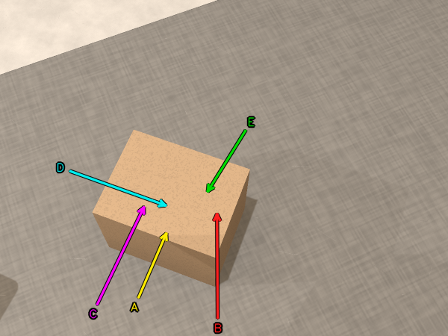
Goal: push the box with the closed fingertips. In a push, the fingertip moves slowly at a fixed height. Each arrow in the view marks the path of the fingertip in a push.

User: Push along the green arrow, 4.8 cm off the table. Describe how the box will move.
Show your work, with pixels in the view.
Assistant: The push goes from (245, 130) to (207, 191).
In the view, it goes mostly down.
The center of mass is at (175, 210). Projected to the push's height, it's at (173, 199).
The push's line passes right of the center of mass.
Pushing down, right of the center of mass, turns it clockwise.
Answer: It slides, and turns clockwise by about 15° (seen from above).
